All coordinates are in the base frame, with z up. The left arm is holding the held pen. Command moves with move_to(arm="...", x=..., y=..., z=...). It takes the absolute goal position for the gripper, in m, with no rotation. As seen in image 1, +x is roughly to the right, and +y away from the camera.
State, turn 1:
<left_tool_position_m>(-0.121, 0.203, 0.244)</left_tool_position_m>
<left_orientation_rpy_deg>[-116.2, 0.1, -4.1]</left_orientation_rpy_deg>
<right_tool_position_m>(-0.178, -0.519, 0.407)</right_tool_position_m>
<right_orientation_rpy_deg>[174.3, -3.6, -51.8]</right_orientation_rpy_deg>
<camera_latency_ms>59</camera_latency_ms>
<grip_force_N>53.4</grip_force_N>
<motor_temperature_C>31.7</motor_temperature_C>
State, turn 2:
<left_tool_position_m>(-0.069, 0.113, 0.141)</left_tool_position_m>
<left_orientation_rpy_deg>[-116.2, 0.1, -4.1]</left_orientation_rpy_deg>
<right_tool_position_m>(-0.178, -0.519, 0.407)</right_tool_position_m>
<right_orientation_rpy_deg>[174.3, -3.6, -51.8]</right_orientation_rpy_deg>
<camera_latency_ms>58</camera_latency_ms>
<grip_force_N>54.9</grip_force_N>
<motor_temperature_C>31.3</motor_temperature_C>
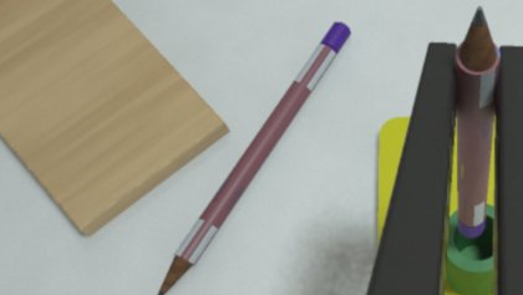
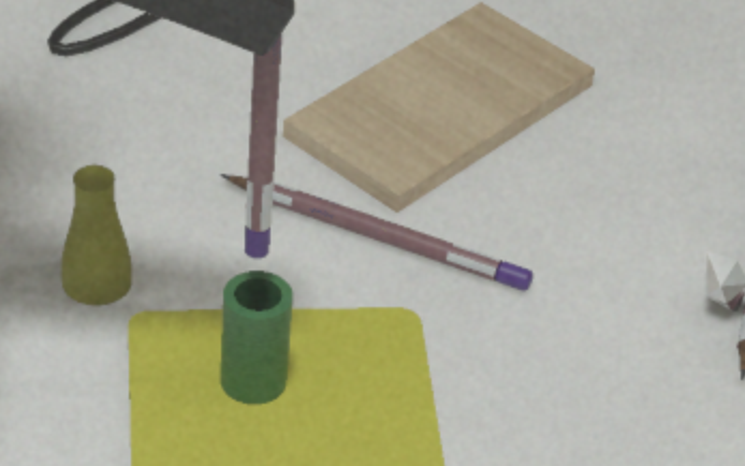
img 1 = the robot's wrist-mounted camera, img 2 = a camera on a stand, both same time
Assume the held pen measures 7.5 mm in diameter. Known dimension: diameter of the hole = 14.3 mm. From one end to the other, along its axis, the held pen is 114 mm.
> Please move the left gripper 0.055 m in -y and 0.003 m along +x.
move_to(arm="left", x=-0.066, y=0.058, z=0.141)
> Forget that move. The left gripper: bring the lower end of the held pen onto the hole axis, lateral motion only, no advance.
move_to(arm="left", x=-0.067, y=0.114, z=0.141)
